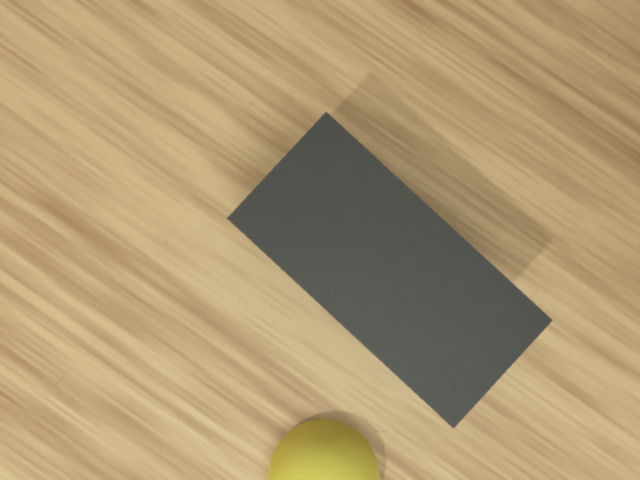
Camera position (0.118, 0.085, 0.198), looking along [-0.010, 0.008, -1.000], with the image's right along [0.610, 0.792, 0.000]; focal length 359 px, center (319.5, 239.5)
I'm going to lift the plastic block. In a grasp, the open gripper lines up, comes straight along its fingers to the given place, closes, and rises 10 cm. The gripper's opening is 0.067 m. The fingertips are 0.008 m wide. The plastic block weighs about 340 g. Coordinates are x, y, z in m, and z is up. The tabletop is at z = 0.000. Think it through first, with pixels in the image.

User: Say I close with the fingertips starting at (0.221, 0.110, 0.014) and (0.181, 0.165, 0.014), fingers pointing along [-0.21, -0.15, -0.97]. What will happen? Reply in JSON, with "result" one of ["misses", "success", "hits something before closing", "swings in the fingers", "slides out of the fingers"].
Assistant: Open fingertips: (482, 374) and (518, 248)
Their height above the table: 0.014 m
Way in: clear.
The fingers overlap it by 0.025 m from their tips.
They meet a corner or a slope.
That's too steep for friction to hold.
Answer: {"result": "slides out of the fingers"}
